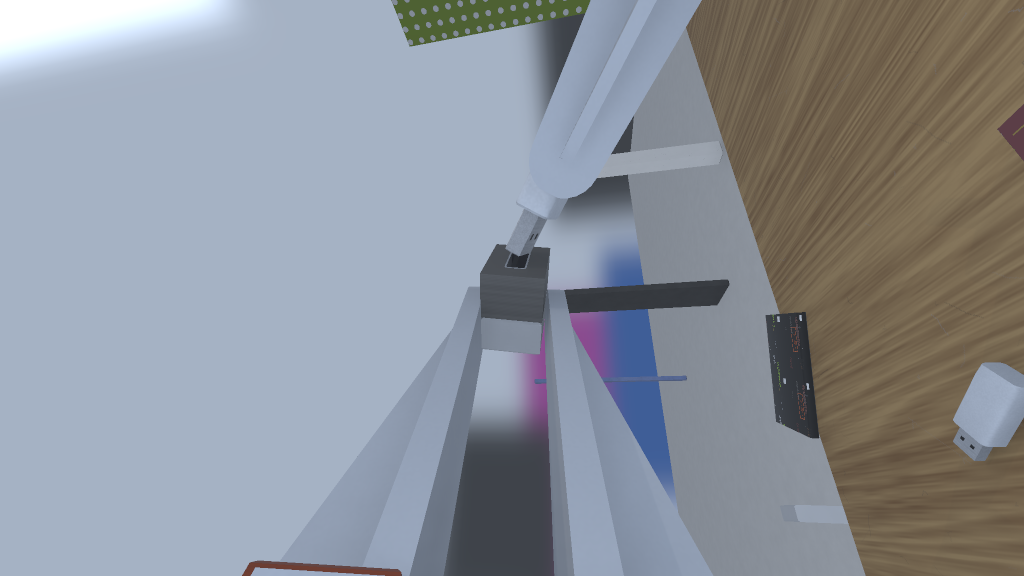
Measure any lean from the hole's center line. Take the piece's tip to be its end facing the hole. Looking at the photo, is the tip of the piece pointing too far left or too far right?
It's pointing too far left.
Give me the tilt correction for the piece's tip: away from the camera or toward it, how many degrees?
Away from the camera, 7.1°
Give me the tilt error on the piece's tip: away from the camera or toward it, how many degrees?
Toward the camera, 7.1°
